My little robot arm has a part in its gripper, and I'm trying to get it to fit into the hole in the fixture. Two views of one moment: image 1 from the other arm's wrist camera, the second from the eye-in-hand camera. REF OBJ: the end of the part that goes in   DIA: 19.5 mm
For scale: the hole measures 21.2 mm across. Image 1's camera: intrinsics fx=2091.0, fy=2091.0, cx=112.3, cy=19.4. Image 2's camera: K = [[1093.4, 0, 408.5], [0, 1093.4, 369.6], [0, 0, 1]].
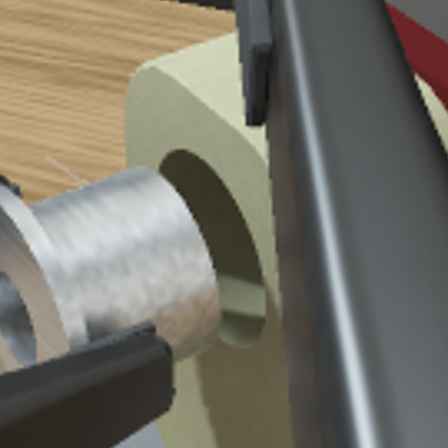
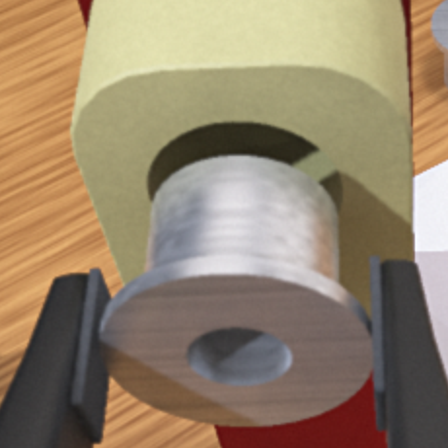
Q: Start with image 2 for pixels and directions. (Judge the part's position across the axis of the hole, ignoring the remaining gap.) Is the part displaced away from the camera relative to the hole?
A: No
